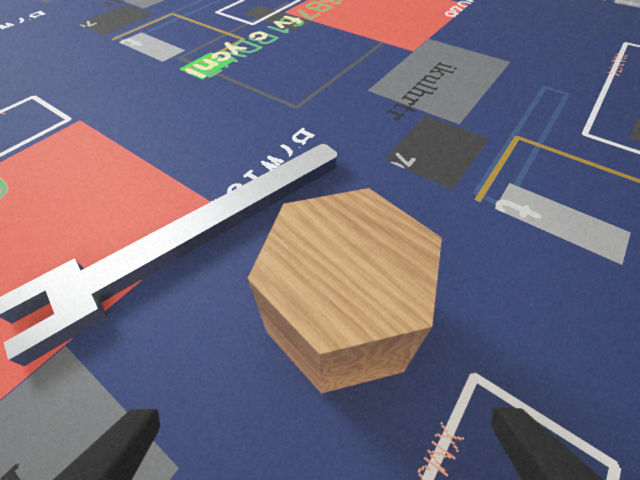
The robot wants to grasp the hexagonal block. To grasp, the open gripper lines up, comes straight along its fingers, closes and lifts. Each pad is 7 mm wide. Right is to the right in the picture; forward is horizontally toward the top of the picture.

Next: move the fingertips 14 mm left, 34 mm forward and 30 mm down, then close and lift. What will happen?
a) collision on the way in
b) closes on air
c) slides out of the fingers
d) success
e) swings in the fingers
a

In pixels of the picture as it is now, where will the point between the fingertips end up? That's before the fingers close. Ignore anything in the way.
[287, 333]

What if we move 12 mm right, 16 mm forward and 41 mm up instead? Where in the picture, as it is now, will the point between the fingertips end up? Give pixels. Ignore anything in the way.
[388, 282]

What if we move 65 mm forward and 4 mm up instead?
[323, 212]

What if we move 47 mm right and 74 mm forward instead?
[447, 201]

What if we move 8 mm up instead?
[324, 411]

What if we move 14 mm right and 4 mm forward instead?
[378, 400]

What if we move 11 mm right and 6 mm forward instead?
[366, 390]

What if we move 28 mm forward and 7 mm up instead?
[324, 303]
